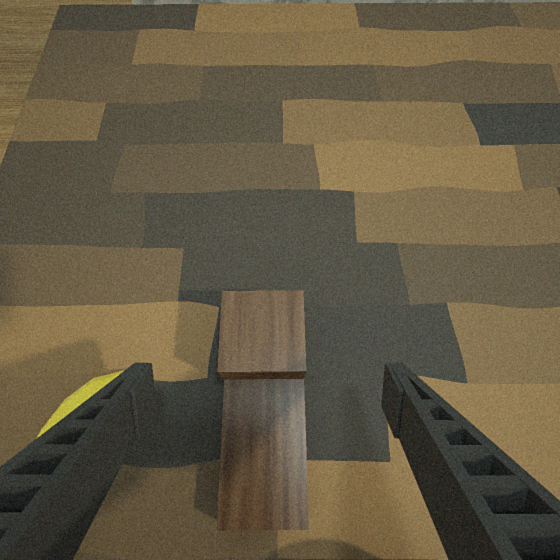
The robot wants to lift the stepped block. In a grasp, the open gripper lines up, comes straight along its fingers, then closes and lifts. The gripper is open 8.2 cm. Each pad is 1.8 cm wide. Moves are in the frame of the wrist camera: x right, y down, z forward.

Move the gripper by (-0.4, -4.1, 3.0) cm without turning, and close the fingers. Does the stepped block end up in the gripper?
No
